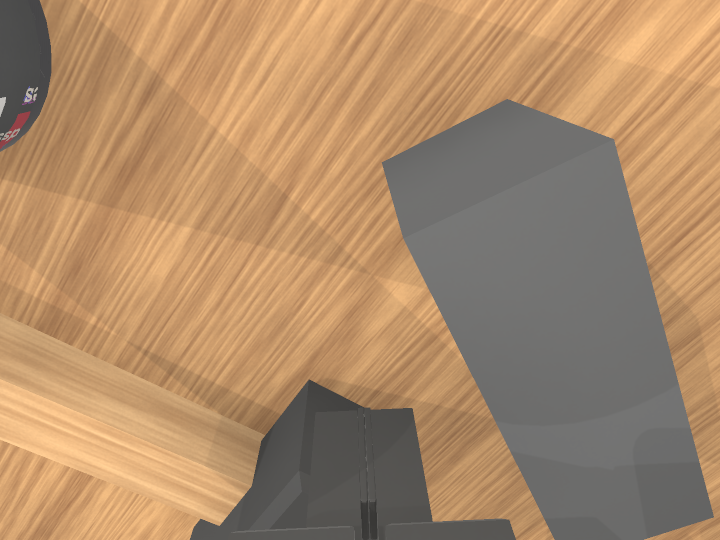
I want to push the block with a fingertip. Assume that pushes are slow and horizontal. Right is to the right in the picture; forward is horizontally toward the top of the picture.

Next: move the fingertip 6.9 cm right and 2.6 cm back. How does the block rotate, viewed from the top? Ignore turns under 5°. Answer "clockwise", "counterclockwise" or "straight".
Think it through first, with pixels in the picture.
The push goes from (364, 425) to (636, 497).
In the picture, it goes mostly right.
The center of mass is at (536, 327). Projected to the push's height, it's at (568, 376).
The push's line passes below the center of mass.
Pushing right, below the center of mass, turns it counterclockwise.
Answer: counterclockwise

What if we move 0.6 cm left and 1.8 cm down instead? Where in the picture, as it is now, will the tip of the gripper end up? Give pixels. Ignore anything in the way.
(337, 373)

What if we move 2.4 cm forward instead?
(365, 334)

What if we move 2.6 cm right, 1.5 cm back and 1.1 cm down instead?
(461, 435)
